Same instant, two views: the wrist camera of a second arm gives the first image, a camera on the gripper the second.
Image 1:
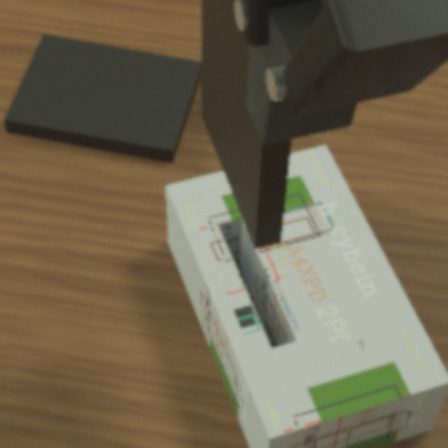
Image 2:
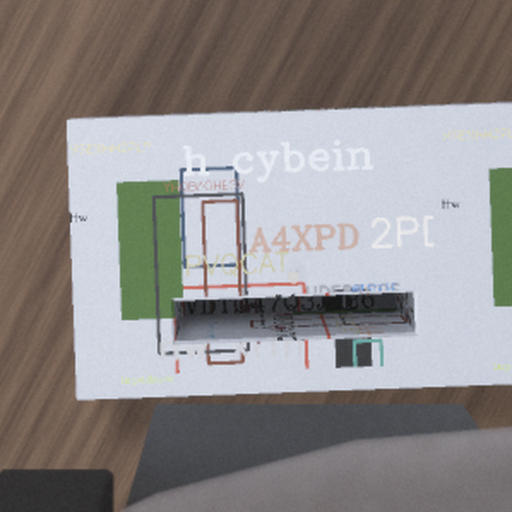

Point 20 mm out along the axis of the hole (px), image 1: (260, 231)
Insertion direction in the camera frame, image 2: [0.00, 0.00, 1.00]
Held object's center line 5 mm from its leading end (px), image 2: (311, 439)
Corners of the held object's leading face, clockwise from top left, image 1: (201, 117), (226, 112), (281, 243), (254, 249)
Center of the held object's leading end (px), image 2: (308, 426)
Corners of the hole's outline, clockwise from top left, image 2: (174, 301), (414, 292), (415, 332), (175, 341)
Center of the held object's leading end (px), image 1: (239, 177)
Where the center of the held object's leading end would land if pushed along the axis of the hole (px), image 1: (234, 284)
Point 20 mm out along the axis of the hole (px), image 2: (301, 345)
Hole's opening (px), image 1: (256, 280)
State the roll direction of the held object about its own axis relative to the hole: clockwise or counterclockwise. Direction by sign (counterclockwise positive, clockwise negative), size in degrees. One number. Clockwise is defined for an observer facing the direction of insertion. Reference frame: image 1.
-2
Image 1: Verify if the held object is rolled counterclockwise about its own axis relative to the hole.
No
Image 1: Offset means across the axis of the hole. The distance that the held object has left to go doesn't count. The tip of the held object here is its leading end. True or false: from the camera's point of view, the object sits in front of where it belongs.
True
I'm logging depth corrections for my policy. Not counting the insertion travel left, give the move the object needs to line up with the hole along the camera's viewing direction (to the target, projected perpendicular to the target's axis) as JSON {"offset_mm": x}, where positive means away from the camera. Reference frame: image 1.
{"offset_mm": 2}
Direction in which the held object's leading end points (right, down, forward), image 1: [-0.03, 0.55, 0.83]
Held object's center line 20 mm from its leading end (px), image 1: (242, 112)
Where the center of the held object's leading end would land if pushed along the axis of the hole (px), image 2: (293, 351)
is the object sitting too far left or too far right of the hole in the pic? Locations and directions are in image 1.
too far left
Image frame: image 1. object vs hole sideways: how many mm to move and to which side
5 mm, right
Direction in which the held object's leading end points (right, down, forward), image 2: [0.00, 0.00, 1.00]
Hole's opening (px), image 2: (295, 317)
